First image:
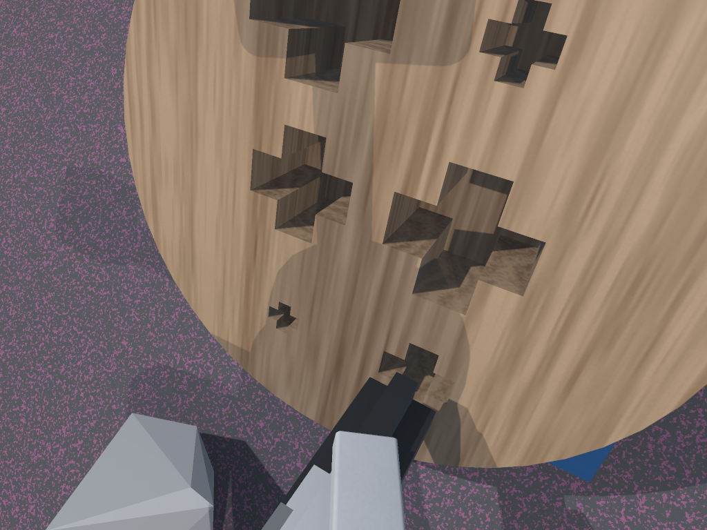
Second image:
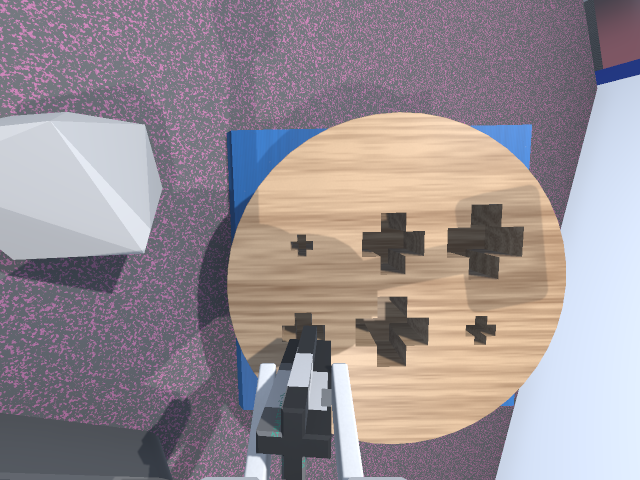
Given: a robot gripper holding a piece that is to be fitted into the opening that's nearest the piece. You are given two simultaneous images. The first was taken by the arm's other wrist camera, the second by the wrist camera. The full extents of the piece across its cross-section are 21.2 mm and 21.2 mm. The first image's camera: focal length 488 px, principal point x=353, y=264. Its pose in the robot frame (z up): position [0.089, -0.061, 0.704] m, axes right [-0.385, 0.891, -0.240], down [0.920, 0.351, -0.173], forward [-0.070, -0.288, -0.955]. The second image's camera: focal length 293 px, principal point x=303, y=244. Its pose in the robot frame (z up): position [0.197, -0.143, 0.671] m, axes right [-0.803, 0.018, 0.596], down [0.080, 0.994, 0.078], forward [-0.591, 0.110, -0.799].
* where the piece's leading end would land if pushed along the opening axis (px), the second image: x=309, y=333
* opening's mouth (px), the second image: x=303, y=333
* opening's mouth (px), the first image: x=415, y=377
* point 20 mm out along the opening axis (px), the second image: x=303, y=350
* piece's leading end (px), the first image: x=401, y=399

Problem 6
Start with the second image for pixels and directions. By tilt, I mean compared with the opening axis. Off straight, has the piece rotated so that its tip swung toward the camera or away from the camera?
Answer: Away from the camera

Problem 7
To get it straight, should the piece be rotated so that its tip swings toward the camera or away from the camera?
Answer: Toward the camera
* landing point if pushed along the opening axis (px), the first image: x=417, y=369

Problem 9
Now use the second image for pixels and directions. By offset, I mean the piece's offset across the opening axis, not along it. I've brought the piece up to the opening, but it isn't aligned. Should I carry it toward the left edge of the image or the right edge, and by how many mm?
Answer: The left edge, 3.6 mm
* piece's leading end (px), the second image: x=310, y=345
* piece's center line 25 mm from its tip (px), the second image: x=306, y=369
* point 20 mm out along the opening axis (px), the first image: x=392, y=418

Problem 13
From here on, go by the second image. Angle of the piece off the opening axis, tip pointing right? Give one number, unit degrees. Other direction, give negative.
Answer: 5.2

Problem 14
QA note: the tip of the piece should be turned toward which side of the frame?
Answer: Left
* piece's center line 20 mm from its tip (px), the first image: x=370, y=450

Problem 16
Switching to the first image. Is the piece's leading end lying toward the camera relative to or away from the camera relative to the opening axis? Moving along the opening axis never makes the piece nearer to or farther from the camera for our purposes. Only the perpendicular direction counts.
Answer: toward

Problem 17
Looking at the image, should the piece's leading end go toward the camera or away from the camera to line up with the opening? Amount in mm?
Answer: 3.5 mm away
